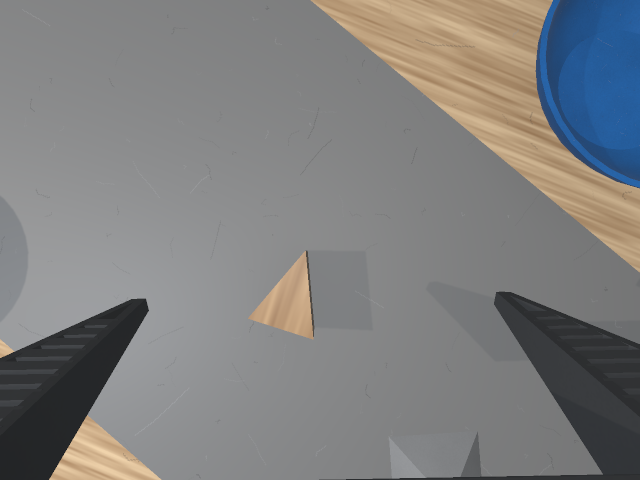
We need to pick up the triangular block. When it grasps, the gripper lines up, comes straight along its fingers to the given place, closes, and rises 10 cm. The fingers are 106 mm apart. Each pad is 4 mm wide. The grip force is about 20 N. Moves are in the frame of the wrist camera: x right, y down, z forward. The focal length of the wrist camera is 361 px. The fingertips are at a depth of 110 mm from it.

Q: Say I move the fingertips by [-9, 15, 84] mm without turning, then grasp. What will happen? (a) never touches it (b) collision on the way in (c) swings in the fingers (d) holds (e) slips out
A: d

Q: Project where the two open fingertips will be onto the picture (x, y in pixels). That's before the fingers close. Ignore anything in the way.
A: [204, 304] and [401, 300]

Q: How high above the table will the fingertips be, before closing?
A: 14 mm
